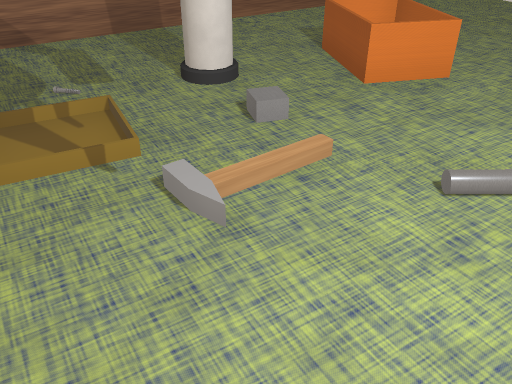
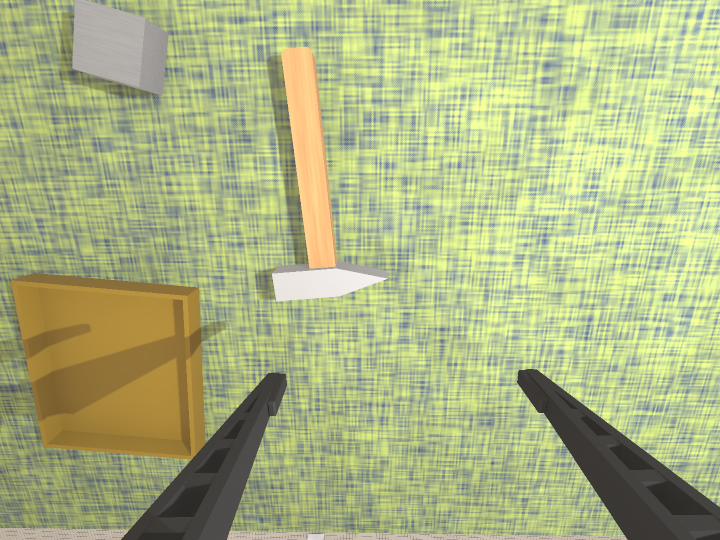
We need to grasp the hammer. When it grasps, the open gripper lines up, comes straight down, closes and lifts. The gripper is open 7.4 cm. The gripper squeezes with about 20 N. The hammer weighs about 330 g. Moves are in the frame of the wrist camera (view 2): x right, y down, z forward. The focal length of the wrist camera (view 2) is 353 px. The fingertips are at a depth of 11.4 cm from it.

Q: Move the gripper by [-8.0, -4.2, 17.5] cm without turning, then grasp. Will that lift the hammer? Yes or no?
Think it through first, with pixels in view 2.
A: Open fingertips: [233, 262] and [323, 260]
Their height above the table: 0.9 cm
Way in: a finger hits the hammer at [322, 260].
Answer: No

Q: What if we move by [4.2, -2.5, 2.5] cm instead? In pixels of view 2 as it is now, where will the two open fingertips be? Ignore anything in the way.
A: [405, 296] and [595, 292]

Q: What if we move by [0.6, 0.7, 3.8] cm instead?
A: [318, 368] and [491, 366]

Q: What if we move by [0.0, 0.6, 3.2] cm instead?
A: [302, 370] and [482, 368]

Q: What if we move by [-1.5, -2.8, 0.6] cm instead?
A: [246, 292] and [464, 288]

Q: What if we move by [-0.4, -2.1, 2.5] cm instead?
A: [289, 305] and [478, 302]

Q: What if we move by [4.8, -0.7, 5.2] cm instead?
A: [411, 330] and [570, 327]

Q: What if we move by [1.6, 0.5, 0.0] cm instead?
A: [334, 394] and [565, 391]

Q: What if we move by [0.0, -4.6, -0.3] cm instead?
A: [285, 235] and [521, 230]
